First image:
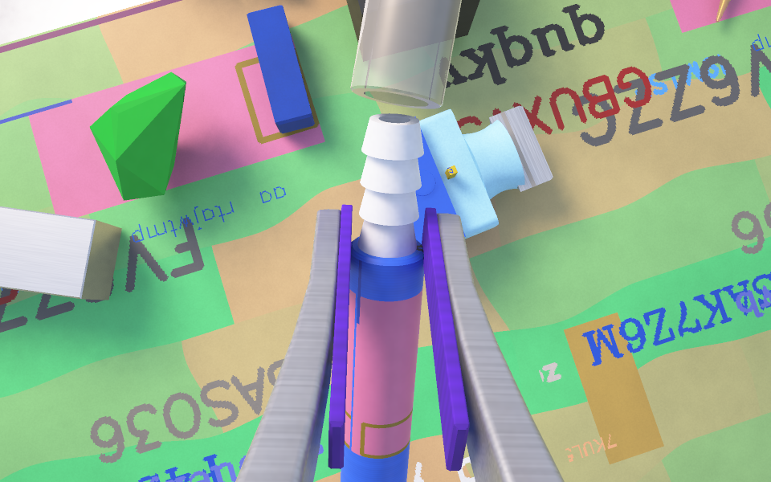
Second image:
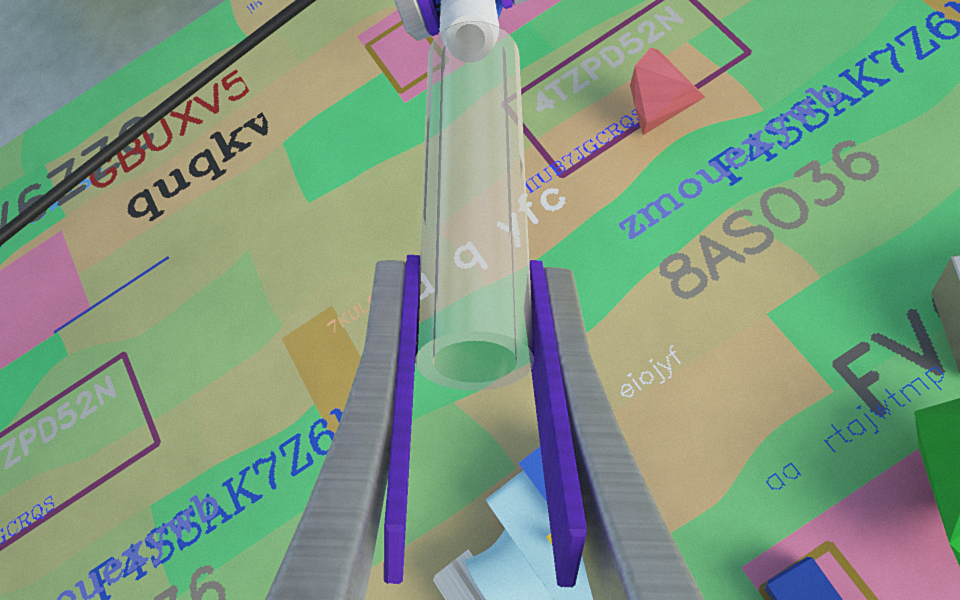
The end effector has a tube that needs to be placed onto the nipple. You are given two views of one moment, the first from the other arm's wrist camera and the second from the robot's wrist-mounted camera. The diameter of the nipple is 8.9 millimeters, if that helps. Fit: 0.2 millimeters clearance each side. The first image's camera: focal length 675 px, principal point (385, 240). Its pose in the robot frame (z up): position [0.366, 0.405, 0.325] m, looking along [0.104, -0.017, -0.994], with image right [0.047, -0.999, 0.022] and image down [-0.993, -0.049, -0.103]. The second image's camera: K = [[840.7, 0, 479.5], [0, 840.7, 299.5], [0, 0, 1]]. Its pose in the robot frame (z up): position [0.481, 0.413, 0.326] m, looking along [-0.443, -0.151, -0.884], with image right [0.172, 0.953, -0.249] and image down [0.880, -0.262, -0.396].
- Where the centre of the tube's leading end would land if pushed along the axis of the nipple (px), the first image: (395, 116)
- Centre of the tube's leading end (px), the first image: (396, 99)
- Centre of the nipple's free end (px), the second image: (469, 39)
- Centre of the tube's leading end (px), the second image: (473, 57)

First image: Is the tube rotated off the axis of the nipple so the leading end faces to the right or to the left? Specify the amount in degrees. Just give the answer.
7° left

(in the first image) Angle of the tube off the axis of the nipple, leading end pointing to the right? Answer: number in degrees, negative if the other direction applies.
-7
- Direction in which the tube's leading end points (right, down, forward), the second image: [-0.01, -0.83, 0.56]

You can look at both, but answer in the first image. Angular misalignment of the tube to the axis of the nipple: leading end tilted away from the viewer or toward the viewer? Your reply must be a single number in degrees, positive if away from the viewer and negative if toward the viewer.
-20

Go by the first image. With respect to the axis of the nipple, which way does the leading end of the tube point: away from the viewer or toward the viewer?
Toward
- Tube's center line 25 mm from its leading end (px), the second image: (474, 188)
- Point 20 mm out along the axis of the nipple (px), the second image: (472, 89)
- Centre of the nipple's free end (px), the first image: (394, 119)
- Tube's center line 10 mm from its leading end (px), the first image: (408, 27)

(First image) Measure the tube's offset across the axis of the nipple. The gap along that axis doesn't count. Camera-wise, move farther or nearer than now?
Nearer
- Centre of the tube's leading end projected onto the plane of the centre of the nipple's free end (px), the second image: (473, 52)
